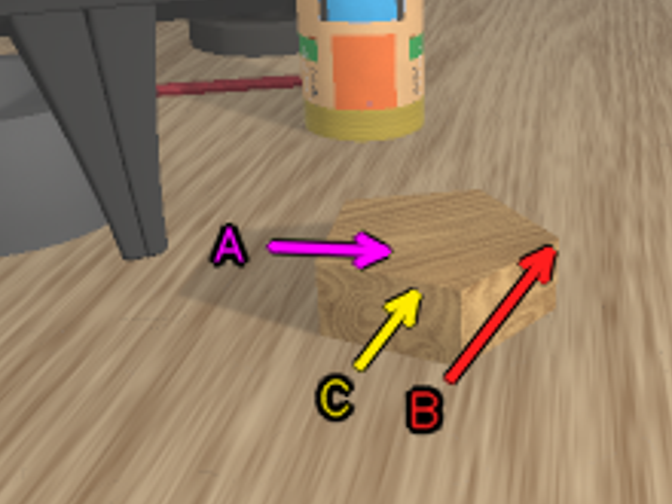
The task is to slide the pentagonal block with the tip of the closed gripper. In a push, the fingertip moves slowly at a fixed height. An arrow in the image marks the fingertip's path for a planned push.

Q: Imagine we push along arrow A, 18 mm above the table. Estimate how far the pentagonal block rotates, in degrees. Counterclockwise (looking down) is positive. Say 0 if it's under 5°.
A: 0
